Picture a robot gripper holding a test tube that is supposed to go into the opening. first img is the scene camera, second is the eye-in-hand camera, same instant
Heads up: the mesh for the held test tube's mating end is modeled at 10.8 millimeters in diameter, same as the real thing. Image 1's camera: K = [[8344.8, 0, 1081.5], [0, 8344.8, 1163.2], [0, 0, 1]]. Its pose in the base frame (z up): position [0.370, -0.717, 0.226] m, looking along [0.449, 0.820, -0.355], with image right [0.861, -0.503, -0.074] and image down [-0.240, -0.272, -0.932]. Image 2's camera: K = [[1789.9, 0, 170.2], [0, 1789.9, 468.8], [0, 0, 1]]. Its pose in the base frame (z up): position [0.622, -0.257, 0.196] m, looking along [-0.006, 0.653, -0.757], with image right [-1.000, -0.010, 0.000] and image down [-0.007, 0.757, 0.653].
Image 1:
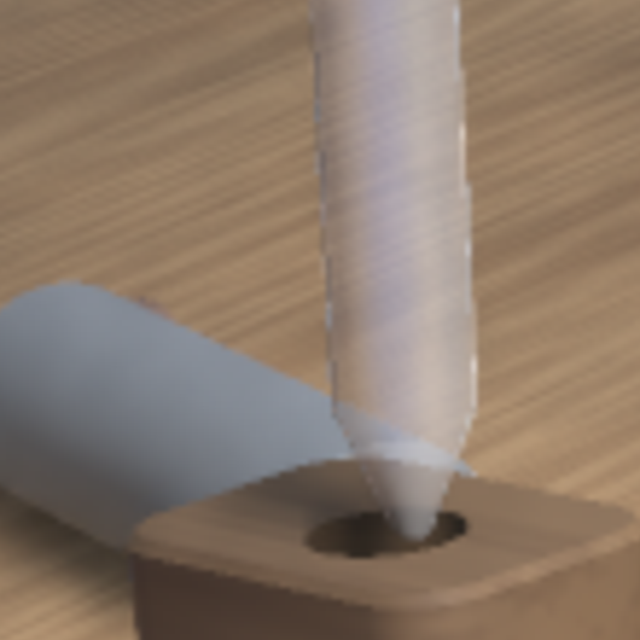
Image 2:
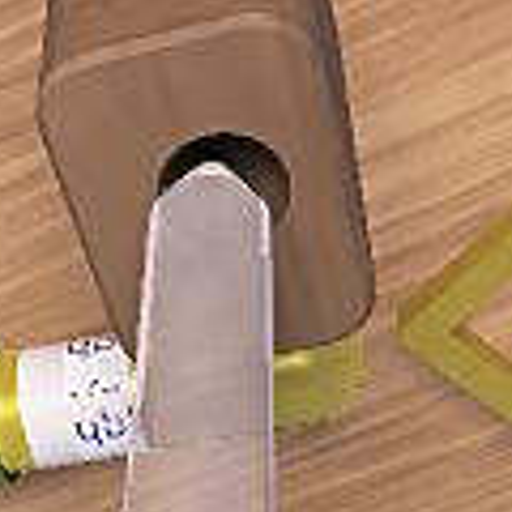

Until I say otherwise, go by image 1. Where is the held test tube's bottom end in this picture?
(411, 532)
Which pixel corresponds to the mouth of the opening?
(386, 532)
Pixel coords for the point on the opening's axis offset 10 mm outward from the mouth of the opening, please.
(372, 403)
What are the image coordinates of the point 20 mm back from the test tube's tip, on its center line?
(397, 272)
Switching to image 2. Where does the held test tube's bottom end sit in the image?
(212, 174)
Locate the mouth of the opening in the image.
(223, 191)
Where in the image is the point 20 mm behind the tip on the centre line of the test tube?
(207, 292)
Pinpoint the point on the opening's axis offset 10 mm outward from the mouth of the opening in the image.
(226, 252)
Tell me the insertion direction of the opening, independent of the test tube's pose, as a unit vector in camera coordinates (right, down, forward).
[0.00, -0.65, 0.76]
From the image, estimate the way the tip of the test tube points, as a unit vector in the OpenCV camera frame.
[0.04, -0.62, 0.78]
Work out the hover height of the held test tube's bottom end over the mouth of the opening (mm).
0.2
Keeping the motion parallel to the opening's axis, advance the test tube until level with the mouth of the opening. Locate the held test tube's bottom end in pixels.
(212, 172)
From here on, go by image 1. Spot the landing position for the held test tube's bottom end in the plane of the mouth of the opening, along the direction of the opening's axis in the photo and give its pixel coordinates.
(411, 535)
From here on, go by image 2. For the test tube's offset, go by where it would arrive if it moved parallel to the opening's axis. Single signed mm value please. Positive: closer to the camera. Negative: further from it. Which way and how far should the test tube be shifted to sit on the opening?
-2.1
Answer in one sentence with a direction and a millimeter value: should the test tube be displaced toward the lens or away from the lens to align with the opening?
It should be displaced 2.1 mm away from the lens.
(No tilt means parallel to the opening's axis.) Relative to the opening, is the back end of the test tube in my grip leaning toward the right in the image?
No
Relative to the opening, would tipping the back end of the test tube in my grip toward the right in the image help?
Yes
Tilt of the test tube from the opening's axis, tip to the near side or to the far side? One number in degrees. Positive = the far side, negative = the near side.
2
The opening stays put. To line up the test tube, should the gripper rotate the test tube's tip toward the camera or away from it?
Rotate the tip 2° toward the camera.
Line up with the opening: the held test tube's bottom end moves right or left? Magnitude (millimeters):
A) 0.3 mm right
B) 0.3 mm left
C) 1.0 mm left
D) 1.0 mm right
D
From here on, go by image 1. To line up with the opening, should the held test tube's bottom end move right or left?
left
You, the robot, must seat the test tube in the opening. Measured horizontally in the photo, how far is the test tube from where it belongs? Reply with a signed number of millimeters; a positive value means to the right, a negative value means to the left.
+1.9 mm
